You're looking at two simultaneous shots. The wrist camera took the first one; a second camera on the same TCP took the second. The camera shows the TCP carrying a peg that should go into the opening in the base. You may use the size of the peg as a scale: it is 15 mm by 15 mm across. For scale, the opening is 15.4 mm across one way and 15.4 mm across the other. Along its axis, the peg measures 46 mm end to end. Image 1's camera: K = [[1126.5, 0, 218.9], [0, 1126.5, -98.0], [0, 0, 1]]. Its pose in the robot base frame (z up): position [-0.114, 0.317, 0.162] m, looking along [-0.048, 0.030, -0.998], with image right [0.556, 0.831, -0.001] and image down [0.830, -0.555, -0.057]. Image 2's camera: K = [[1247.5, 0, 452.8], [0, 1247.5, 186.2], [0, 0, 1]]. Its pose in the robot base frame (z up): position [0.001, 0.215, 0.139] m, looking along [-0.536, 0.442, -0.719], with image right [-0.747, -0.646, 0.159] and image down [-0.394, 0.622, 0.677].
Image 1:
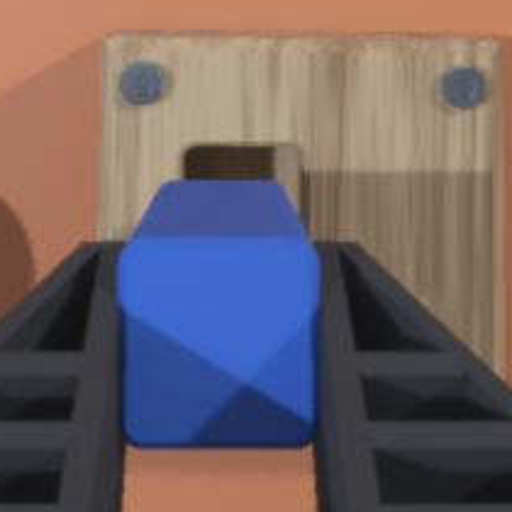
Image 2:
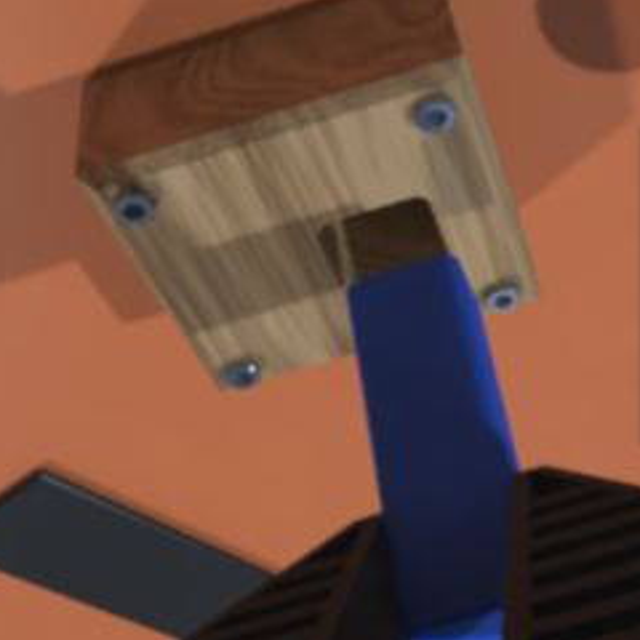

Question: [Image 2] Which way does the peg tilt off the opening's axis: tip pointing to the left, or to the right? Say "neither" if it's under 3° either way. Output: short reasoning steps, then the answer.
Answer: Tip at (413, 297)
30 mm back along its center line: (457, 505)
If it were straight, that would be at (450, 495)
The difference has a component of 5.3 px to the right
At about 8.84 px/mm, that's 5.3 / 8.84 = 0.6 mm
Its rear end leans asin(0.6 / 30) = 1° that way, so its tip points to the left
=> neither
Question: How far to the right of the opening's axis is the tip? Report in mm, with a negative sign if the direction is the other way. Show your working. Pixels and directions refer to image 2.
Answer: Tip at (413, 297), opening at (388, 250)
Gap along the axis ≈ 11.4 mm
Pushed straight in, it lands at (402, 235)
Its miss has a component of 16.6 px to the right
Scale that way ≈ 7.32 px/mm
Offset = 16.6 / 7.32 = 2.3 mm
=> 2.3
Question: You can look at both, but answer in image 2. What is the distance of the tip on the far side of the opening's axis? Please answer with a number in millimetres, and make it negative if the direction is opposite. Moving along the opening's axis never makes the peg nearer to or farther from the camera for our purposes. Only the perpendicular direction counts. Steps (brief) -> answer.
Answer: Image 2: tip at (413, 297), opening at (388, 250)
Image 1: tip at (221, 247), opening at (242, 209)
Let g be the gap along the axis, d the offset away from image 2's camera, and s the offset to the right in image 2
s ≈ 2.3 mm
In image 2 it looks 6.6 mm out along the axis: 0.72 g + 0.69 d - 0.01 s = 6.6
In image 1 it looks 4.0 mm out along the axis: 0.21 g - 0.94 d - 0.26 s = 4.0
Solving: g = 11.4 mm, d = -2.3 mm
=> -2.3
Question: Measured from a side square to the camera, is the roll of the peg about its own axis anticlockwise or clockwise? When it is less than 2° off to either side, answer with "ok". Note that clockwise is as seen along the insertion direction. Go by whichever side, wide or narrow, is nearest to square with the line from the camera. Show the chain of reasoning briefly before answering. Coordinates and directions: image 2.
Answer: Across its tip, its midline runs from (364, 312) to (463, 281)
Square to the camera, that would run from (362, 308) to (464, 286)
So it's rolled about 9° anticlockwise
=> anticlockwise
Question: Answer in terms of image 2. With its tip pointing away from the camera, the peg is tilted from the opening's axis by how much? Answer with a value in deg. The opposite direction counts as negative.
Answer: -5
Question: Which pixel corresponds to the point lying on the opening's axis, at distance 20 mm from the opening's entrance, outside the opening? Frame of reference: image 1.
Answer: (246, 249)
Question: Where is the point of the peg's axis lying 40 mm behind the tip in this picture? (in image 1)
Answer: (219, 326)
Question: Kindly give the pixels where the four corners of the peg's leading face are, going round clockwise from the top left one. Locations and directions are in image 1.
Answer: (162, 186), (280, 186), (281, 309), (161, 309)
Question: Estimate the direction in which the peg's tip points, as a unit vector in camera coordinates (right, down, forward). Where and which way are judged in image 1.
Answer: [0.01, 0.15, 0.99]
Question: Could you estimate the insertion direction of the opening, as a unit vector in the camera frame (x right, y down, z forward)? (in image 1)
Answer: [0.00, 0.06, 1.00]
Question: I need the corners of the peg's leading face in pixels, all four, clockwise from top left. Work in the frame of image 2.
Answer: (348, 284), (450, 252), (475, 310), (379, 339)
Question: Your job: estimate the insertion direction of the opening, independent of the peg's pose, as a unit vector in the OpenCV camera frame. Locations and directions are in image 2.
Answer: [-0.16, -0.68, 0.72]
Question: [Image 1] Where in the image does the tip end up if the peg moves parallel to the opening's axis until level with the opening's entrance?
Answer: (221, 224)
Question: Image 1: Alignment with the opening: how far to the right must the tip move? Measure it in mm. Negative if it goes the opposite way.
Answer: 2.6
